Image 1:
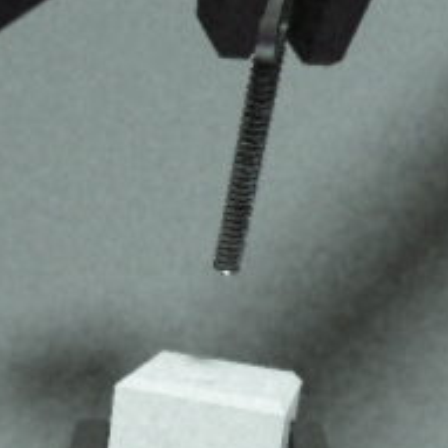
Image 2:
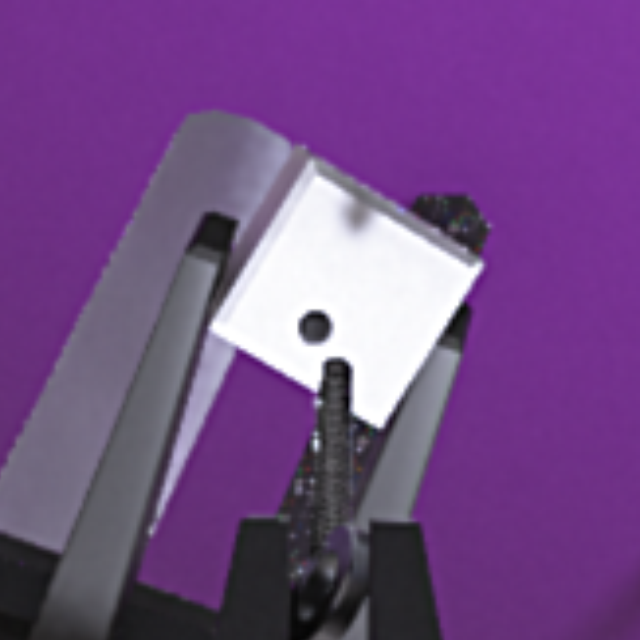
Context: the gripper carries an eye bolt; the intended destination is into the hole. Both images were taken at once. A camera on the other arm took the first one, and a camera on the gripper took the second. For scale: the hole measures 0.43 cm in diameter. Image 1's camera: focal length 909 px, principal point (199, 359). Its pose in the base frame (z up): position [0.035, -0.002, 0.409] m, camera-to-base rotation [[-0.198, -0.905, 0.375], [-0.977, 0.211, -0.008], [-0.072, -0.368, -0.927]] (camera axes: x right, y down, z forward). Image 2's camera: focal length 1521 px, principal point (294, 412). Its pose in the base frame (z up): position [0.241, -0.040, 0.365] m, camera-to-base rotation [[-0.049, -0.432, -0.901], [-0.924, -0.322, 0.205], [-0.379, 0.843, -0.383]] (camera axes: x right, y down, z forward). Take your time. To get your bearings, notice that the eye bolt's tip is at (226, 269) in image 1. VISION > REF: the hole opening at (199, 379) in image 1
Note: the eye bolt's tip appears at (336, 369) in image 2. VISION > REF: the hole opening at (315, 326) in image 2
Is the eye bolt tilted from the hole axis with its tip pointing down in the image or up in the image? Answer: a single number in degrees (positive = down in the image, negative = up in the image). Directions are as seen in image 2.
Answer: -22

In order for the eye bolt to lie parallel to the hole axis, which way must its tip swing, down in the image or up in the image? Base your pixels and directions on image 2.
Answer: down

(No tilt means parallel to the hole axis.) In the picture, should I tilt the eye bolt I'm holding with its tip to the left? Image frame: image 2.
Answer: Yes

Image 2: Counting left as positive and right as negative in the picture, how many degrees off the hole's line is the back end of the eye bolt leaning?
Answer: 6°

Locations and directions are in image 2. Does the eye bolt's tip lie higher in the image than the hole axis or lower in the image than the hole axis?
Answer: lower
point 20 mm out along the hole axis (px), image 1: (218, 243)
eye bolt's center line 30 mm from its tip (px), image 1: (268, 57)
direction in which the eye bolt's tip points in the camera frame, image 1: [-0.15, 0.81, 0.57]
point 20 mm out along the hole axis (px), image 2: (329, 358)
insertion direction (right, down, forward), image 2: [-0.06, -0.23, 0.97]
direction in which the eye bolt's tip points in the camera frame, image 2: [0.04, -0.58, 0.81]
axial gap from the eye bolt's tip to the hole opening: 17 mm
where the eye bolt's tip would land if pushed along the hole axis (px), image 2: (324, 341)
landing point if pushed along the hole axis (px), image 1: (210, 382)

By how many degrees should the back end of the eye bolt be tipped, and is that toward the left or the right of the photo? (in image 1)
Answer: 3°, toward the left.

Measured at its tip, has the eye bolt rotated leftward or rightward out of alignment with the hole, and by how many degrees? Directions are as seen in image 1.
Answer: Leftward, 3°
